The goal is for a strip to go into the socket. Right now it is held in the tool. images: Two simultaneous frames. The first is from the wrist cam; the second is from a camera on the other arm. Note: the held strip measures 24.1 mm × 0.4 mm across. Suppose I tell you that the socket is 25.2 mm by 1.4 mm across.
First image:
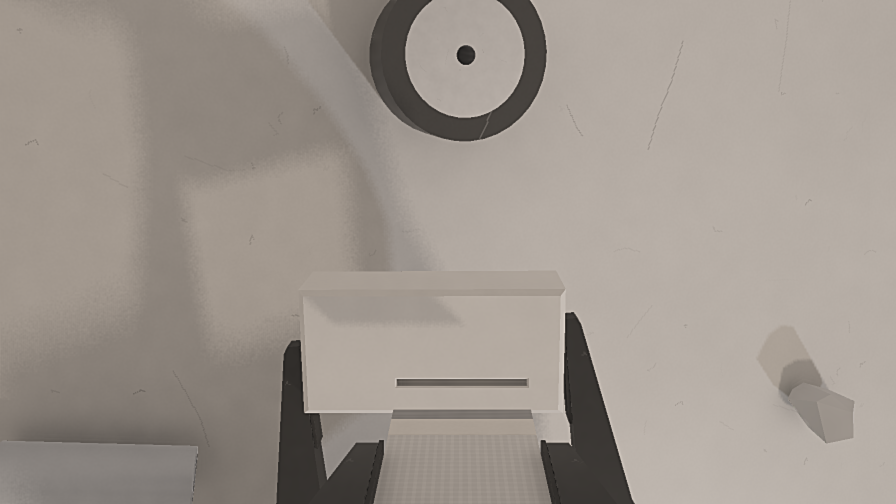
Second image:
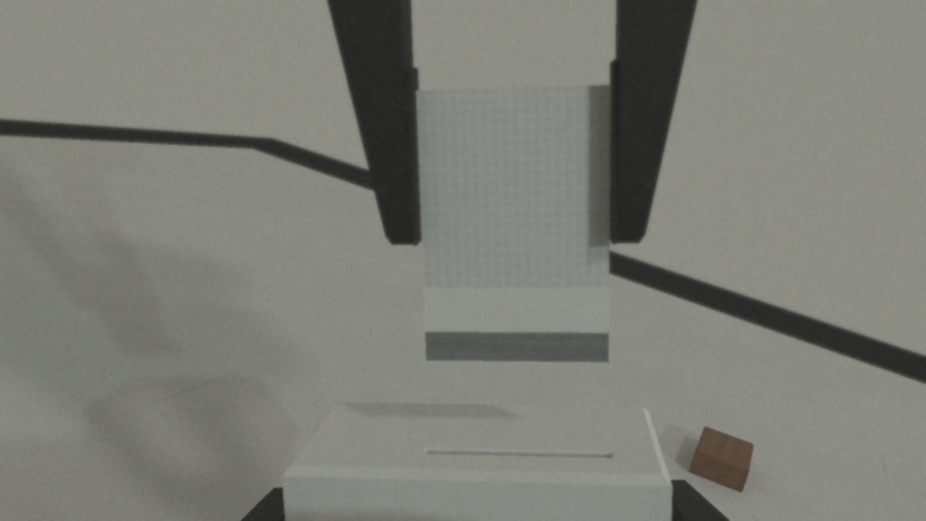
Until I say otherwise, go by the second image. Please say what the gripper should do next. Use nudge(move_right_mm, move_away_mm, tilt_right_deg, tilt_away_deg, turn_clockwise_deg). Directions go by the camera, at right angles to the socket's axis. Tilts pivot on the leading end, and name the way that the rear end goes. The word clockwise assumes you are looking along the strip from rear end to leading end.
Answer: nudge(0.0, 0.0, 0, 0, 0)
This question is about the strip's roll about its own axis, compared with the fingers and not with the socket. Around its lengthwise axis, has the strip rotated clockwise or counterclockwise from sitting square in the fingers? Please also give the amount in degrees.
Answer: 0 deg
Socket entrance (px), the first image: (461, 382)
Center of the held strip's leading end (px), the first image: (462, 410)
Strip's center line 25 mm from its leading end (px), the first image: (462, 481)
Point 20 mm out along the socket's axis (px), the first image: (462, 427)
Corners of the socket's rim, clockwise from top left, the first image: (396, 379), (527, 379), (527, 386), (396, 386)
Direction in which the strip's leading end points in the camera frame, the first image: [0.02, -0.21, 0.98]
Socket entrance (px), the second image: (517, 452)
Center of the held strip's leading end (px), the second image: (516, 360)
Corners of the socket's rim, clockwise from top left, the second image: (426, 448), (611, 452), (611, 456), (425, 452)
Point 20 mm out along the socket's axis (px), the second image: (515, 309)
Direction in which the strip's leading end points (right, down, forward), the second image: [0.03, 0.98, 0.19]
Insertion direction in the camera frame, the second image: [0.03, 0.98, 0.19]
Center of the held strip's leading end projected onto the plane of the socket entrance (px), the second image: (517, 452)
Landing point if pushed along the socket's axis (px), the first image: (461, 382)
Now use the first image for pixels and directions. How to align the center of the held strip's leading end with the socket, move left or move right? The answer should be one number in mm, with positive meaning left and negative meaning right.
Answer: 0.0
